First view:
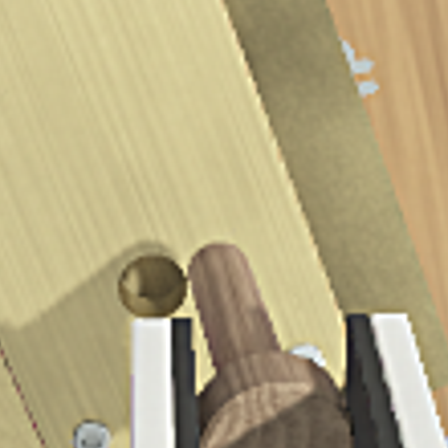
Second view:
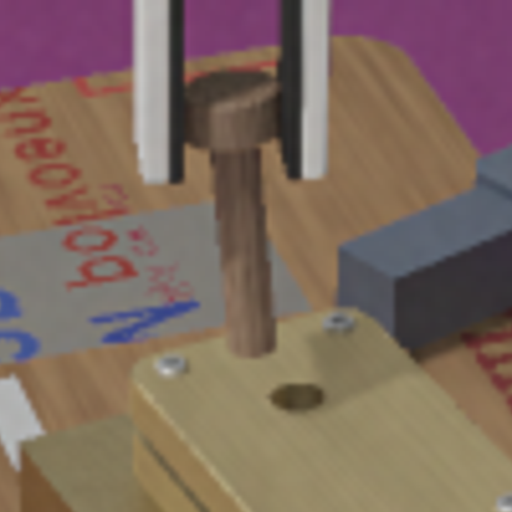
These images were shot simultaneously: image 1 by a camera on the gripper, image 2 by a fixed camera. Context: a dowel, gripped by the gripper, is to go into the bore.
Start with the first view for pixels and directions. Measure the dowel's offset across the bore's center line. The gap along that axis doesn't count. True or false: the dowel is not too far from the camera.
True
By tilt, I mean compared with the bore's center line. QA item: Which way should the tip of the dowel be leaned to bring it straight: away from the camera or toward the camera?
The tip should be leaned 6.4° away from the camera.
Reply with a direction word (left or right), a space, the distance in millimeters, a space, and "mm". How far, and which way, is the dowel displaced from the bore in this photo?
right 6.8 mm
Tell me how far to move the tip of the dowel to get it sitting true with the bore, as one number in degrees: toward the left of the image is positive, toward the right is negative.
-3.2°
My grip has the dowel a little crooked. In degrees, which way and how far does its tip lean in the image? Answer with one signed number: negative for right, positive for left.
3.2°
